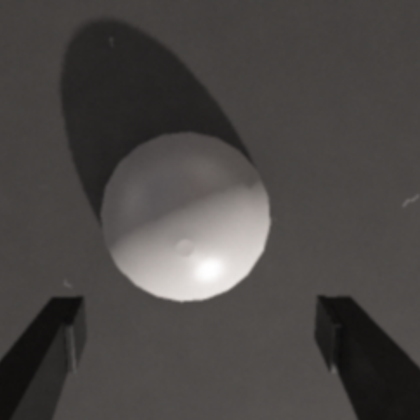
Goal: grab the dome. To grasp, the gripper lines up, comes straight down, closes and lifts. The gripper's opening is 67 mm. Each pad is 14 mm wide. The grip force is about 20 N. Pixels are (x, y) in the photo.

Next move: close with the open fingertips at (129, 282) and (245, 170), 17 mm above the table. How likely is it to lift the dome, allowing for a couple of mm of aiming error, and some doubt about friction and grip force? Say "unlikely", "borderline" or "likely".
borderline
